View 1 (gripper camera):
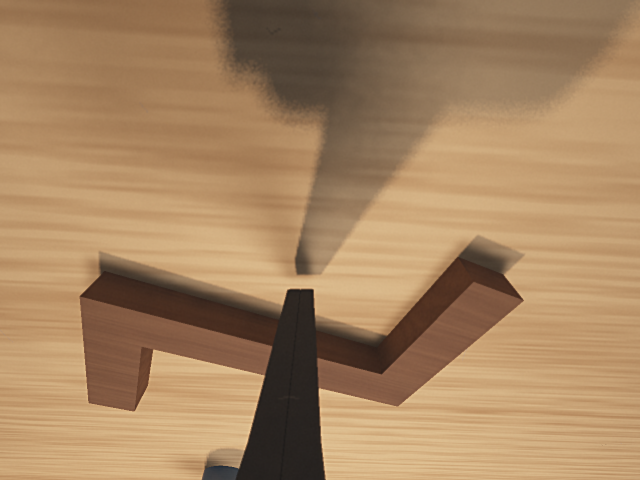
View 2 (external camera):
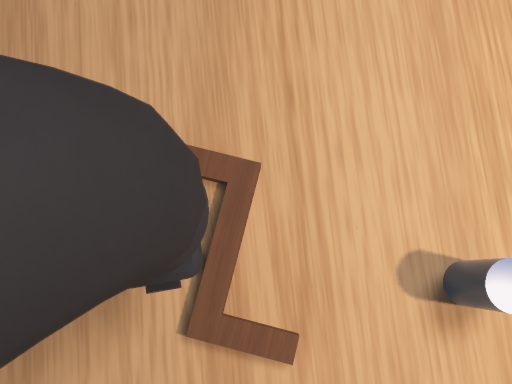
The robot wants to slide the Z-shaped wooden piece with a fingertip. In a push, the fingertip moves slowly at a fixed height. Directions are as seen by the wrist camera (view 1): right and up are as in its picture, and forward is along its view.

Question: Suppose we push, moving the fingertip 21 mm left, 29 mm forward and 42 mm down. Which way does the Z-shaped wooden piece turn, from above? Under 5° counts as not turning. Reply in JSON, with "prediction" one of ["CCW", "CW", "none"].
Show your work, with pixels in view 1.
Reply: The push goes from [301, 294] to [263, 366].
In view 1, it goes mostly down.
The center of mass is at [269, 347].
The push's line passes through the center of mass.
Pushing down, through the center of mass, slides it with almost no turn.
Answer: {"prediction": "none"}
